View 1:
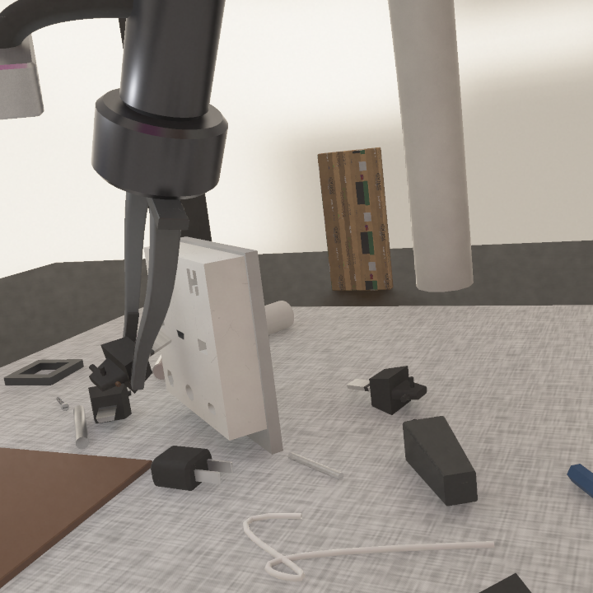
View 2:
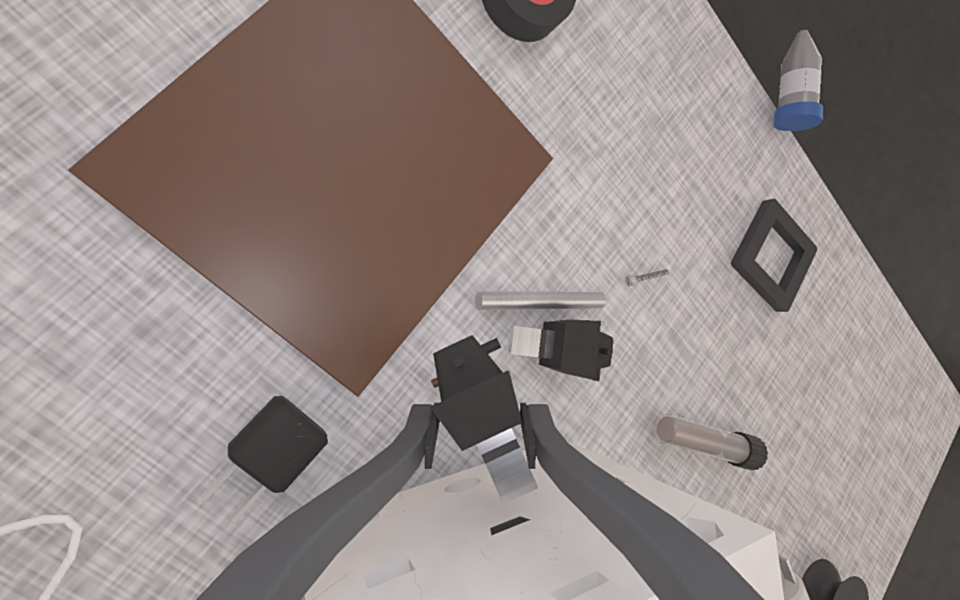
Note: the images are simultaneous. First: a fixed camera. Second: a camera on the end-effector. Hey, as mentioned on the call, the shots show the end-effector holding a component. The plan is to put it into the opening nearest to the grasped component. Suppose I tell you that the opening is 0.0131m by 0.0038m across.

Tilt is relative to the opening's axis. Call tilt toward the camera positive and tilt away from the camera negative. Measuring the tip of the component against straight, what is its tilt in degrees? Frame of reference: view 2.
+13°
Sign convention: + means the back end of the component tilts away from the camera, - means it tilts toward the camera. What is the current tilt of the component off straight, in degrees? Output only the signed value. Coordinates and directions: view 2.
+13
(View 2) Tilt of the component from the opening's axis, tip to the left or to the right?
right
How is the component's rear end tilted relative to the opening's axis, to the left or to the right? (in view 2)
left
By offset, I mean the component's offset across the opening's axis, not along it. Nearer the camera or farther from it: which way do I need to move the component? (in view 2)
Nearer the camera.
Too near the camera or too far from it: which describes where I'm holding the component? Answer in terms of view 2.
Too far from it.
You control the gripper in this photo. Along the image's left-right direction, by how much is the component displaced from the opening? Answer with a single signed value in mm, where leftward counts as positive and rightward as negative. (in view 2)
-6 mm
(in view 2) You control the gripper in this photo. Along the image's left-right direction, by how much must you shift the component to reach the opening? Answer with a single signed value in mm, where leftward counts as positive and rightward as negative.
+6 mm
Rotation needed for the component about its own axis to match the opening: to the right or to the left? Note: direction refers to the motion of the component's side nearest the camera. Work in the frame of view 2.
right
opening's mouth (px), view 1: (180, 334)
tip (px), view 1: (166, 336)
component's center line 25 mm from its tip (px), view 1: (133, 358)
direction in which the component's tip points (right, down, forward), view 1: [0.71, -0.51, 0.48]
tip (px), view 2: (521, 495)
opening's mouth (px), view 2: (508, 524)
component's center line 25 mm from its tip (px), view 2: (487, 421)
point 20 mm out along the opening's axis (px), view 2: (497, 462)
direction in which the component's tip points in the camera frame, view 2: [0.42, 0.89, -0.16]
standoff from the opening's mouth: 7 mm
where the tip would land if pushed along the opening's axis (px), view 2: (524, 517)
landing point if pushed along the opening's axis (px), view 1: (177, 333)
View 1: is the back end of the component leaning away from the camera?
no
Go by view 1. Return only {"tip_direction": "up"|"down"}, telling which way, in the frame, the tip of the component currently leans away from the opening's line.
{"tip_direction": "up"}
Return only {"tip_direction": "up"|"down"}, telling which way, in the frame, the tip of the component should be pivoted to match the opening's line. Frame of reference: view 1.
{"tip_direction": "down"}
